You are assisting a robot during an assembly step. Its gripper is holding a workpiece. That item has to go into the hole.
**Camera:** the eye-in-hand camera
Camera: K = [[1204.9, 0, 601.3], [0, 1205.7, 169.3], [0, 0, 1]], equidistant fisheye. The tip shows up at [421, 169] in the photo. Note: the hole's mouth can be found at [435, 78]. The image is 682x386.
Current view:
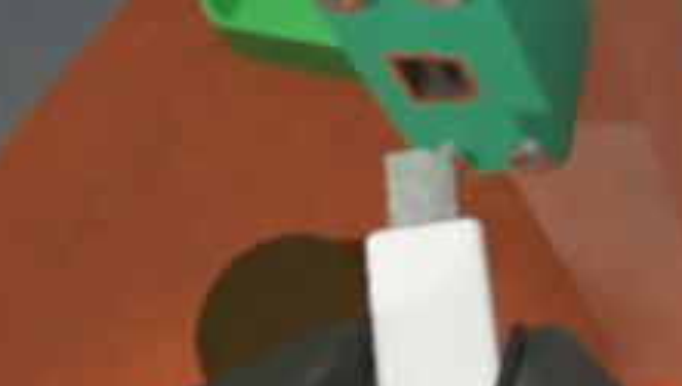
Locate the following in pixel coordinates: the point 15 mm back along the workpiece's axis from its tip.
[433, 278]
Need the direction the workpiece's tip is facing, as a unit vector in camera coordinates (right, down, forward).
[-0.17, -0.80, 0.58]
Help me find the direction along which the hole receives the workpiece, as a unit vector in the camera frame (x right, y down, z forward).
[0.13, -0.86, 0.49]
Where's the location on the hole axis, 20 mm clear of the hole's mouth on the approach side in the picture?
[400, 221]
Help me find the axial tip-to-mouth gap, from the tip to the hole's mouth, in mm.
13.7
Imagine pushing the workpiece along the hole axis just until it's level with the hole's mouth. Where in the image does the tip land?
[445, 72]
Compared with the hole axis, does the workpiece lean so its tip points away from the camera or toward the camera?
away
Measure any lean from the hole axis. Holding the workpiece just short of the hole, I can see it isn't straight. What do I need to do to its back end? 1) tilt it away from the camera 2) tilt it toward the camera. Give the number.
1
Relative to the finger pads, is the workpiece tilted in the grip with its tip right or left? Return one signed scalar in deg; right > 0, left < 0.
-10.1
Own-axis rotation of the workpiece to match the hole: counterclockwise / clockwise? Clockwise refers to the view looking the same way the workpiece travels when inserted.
counterclockwise
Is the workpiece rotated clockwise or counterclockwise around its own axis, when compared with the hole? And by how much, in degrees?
12.5 deg clockwise
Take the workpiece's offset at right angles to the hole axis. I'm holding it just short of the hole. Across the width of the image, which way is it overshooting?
To the right.
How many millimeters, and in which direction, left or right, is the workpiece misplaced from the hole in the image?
1.0 mm, right
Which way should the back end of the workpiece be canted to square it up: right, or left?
It should be canted left.
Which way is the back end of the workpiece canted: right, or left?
It's canted right.
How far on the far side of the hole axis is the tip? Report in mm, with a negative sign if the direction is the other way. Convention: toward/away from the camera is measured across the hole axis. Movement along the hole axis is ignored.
-1.8
